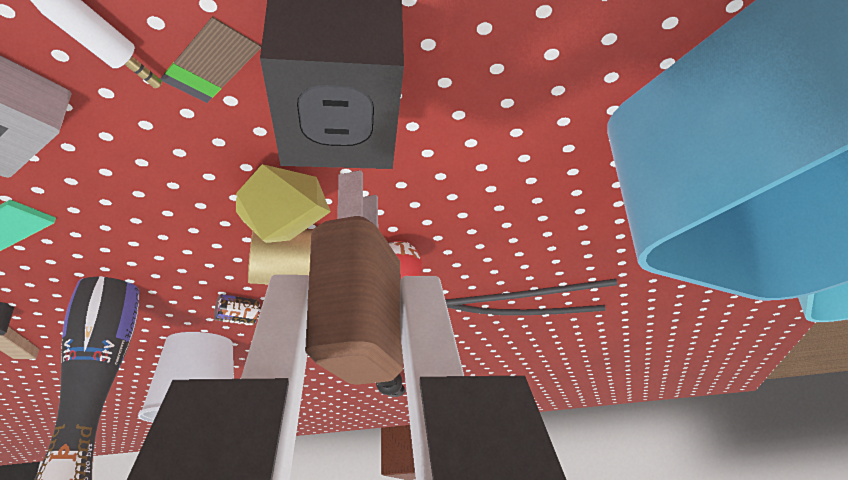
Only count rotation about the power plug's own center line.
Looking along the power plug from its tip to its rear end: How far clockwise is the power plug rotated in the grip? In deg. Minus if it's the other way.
20.5

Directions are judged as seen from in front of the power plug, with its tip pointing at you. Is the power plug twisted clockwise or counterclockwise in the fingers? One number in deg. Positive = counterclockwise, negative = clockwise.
-20.5

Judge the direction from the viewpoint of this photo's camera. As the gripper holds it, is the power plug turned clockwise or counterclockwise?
counterclockwise

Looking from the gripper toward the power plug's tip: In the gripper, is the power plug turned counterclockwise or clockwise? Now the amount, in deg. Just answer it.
20.5° counterclockwise
